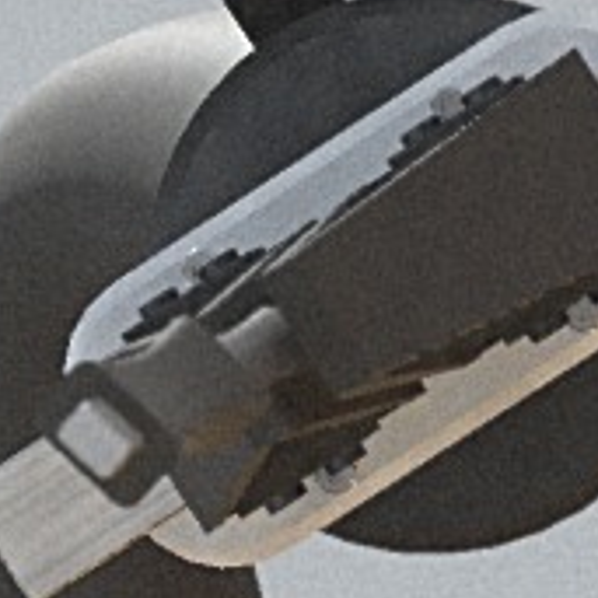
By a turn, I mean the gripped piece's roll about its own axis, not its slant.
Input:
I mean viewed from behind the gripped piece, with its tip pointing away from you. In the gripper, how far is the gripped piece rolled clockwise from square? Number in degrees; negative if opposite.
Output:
14

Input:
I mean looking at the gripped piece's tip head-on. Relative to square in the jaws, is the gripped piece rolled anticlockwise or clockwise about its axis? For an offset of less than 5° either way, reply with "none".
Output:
Anticlockwise

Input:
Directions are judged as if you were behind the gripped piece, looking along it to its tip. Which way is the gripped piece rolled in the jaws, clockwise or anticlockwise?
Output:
Clockwise
